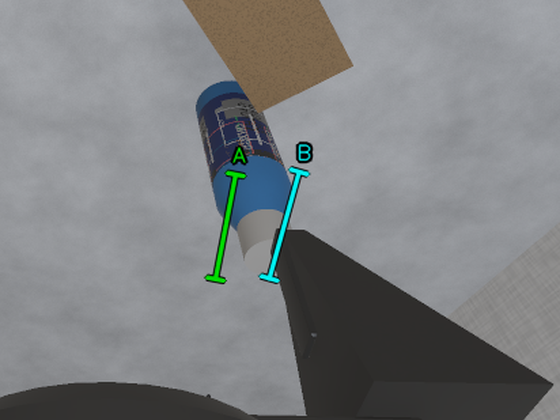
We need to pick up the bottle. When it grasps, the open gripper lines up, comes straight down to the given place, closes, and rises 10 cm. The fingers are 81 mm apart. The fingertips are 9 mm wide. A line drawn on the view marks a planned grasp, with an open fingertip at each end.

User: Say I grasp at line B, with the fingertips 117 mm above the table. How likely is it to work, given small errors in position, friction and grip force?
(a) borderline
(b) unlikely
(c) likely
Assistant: c
